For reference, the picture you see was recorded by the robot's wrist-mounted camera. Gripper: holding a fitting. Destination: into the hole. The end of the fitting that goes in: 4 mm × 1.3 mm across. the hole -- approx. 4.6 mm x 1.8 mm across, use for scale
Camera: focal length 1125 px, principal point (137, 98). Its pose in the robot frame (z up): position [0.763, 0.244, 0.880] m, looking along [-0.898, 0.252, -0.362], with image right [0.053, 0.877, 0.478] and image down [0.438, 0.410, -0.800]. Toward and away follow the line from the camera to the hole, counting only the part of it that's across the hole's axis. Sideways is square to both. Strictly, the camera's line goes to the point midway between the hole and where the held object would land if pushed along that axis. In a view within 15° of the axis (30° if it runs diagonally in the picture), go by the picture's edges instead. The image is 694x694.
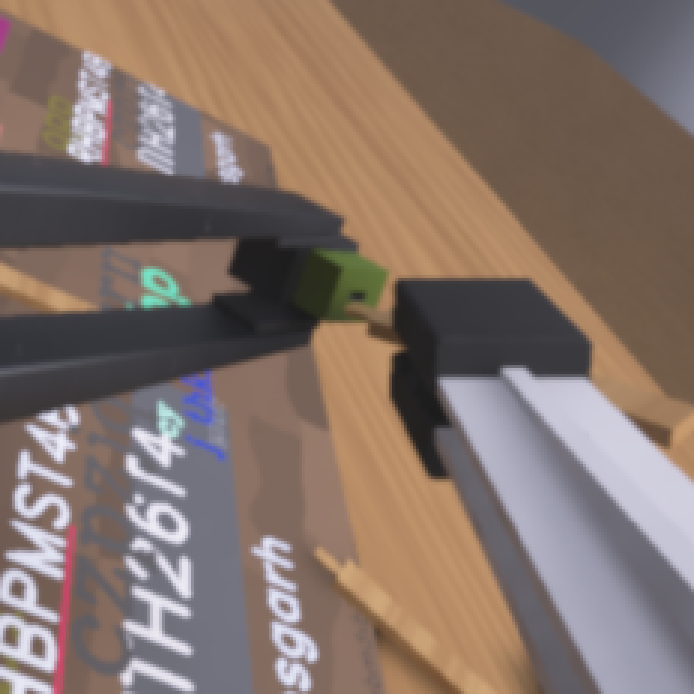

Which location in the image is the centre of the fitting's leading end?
(350, 307)
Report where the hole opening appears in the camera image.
(357, 296)
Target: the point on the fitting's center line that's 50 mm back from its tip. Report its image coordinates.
(652, 416)
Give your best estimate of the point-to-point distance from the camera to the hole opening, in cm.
19.6 cm
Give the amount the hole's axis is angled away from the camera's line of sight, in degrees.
55°
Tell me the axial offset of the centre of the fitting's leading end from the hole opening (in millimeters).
1.2 mm
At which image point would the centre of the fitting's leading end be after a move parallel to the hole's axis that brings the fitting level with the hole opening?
(345, 304)
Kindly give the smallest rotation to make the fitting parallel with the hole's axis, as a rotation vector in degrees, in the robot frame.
[-3, 8, -4]
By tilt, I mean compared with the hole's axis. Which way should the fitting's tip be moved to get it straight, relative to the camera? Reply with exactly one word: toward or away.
away
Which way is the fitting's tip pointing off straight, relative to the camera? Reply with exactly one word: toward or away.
toward
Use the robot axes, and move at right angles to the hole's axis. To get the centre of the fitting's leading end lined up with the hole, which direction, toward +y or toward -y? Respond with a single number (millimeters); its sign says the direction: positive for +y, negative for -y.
+1.9
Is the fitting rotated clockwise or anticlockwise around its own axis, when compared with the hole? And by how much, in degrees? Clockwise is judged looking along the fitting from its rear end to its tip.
Hard to tell from this view: somewhere between 6° anticlockwise and 56° anticlockwise. I'd look again from closer, or from another side.
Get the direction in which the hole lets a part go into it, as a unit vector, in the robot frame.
[-0.84, -0.44, -0.32]
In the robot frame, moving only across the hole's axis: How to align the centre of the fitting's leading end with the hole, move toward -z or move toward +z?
+z
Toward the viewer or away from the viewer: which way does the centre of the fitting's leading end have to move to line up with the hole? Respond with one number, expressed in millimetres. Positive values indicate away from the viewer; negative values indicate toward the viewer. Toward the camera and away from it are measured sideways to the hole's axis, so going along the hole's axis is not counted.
+1.9
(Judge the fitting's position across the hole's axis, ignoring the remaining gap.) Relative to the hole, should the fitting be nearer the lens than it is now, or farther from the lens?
Farther
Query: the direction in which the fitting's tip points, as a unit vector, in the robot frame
[-0.75, -0.49, -0.46]
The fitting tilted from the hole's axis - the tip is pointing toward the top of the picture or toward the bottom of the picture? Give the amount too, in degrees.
Down, 10°
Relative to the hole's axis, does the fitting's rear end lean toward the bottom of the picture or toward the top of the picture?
Up
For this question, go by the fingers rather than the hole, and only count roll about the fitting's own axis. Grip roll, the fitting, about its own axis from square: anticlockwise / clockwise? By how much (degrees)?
Unclear from this view: probably between 35° clockwise and 15° anticlockwise. A closer look or another angle would help.
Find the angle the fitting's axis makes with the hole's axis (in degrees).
10°
